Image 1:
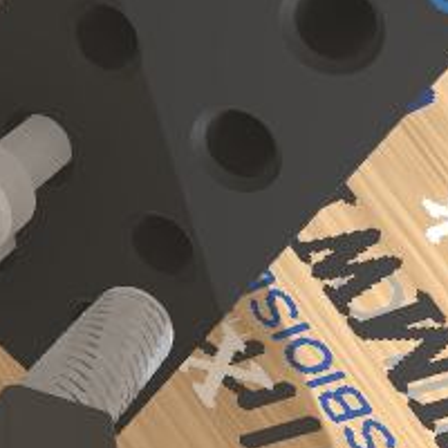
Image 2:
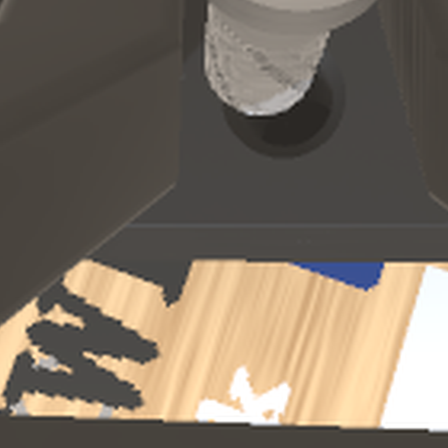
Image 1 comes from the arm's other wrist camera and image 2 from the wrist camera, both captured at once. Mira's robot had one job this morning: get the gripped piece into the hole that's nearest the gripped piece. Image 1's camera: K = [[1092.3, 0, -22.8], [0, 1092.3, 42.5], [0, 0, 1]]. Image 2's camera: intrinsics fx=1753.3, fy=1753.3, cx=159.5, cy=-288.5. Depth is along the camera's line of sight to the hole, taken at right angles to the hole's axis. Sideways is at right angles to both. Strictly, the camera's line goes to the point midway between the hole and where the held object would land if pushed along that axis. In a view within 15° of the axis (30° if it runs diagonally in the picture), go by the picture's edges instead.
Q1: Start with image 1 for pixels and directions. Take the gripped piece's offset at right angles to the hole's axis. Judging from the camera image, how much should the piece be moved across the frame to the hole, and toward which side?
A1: 5.1 mm toward the left
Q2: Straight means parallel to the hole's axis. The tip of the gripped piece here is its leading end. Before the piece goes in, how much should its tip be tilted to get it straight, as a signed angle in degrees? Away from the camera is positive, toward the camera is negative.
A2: -8.7°
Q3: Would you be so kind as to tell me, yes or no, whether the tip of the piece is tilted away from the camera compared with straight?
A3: Yes
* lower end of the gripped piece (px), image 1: (134,324)
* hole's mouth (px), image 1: (235,148)
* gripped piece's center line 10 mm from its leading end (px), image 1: (96,368)
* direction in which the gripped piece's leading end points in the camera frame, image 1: [0.52, -0.26, 0.81]
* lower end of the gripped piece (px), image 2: (259,61)
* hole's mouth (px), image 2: (283,94)
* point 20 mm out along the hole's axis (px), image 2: (265,54)
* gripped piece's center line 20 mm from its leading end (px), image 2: (271,5)
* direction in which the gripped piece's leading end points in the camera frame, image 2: [0.00, 0.40, 0.91]
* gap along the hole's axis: 39.9 mm
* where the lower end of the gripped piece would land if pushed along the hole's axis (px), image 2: (297,142)
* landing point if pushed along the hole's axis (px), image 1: (270,165)
